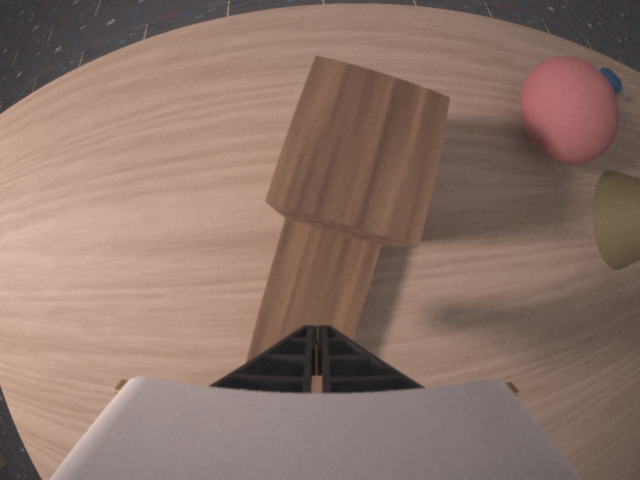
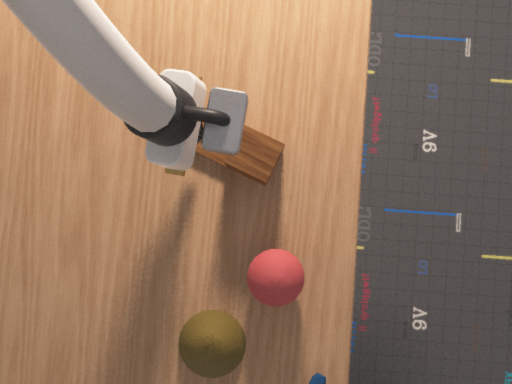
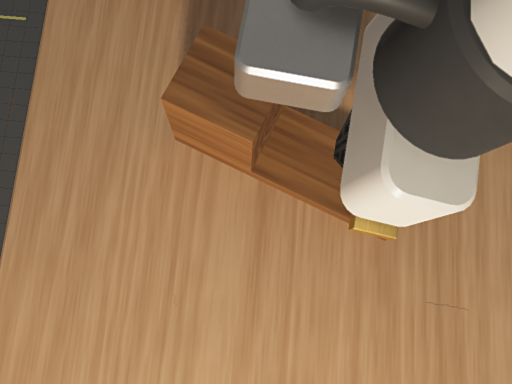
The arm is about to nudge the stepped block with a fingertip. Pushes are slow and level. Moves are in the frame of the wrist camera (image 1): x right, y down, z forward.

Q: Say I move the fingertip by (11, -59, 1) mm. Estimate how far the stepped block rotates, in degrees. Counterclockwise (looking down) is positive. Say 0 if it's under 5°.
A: 0
